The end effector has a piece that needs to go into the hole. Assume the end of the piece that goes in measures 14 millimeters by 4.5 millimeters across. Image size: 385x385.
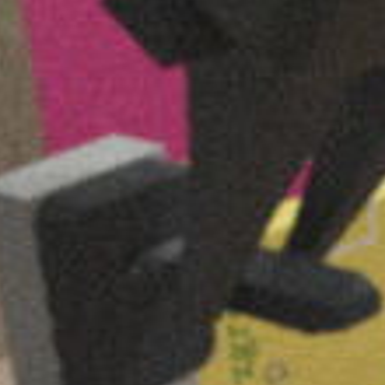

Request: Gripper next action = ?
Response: It's lined up and straight, so push it straight in.
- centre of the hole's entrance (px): (158, 253)
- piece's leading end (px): (164, 254)
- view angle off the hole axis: 43 degrees
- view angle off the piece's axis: 43 degrees
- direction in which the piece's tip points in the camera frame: [-0.72, -0.24, 0.65]
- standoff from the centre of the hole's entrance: 1.5 mm
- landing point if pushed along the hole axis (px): (159, 253)
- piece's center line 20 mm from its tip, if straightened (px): (238, 275)
